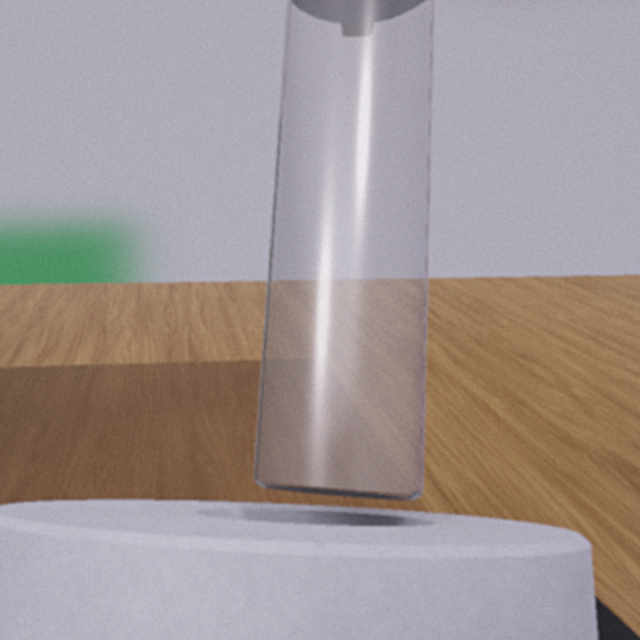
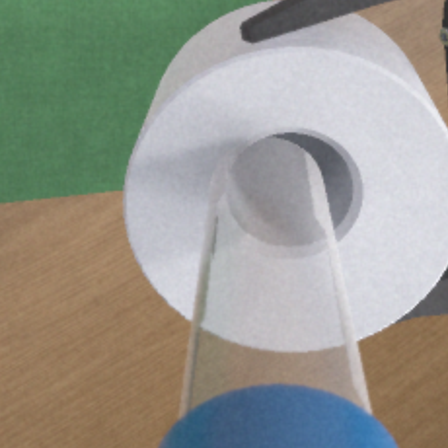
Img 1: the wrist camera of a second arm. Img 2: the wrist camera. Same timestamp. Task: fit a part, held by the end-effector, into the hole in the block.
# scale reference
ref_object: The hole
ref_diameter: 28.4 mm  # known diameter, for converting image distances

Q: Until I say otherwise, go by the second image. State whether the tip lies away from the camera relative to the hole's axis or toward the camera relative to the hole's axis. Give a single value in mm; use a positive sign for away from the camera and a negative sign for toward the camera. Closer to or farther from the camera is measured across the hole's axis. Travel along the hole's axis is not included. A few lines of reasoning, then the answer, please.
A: The second image: tip at [266, 189], hole at [289, 195]
The first image: tip at [336, 492], hole at [311, 516]
Let g be the gap along the axis, d the offset away from the second image's camera, and s the offset to the right in the second image
s ≈ -5.0 mm
In the second image it looks -1.7 mm out along the axis: 0.44 g + 0.9 d + 0.03 s = -1.7
In the first image it looks 3.5 mm out along the axis: 1.0 g - 0.06 s = 3.5
Solving: g = 3.2 mm, d = -3.3 mm
So: -3.3

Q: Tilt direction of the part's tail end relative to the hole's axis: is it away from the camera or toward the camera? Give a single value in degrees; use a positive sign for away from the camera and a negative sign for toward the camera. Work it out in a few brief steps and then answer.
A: If it were straight, the part would be seen about 26° from end-on
It's seen about 23° from end-on
Its tail end leans 26 - 23 = 3° toward the camera, so its tip points away from the camera
So: -3

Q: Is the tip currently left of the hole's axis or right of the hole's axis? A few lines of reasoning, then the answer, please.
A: Tip at [266, 189], hole at [289, 195]
Gap along the axis ≈ 3.2 mm
Pushed straight in, it lands at [266, 182]
Its miss has a component of 22.6 px left
Scale that way ≈ 4.56 px/mm
Offset = 22.6 / 4.56 = 5.0 mm
So: Left

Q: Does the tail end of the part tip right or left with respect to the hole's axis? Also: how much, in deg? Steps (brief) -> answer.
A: Tip at [266, 189]
50 mm back along its center line: [271, 313]
If it were straight, that would be at [265, 325]
The difference has a component of 5.8 px right
At about 6.34 px/mm, that's 5.8 / 6.34 = 0.9 mm
Its tail end leans asin(0.9 / 50) = 1° that way, so its tip points left
So: Right, 1°
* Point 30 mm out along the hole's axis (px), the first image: [314, 306]
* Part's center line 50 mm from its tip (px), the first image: [351, 172]
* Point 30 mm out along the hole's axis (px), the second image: [293, 266]
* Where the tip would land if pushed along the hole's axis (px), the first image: [336, 515]
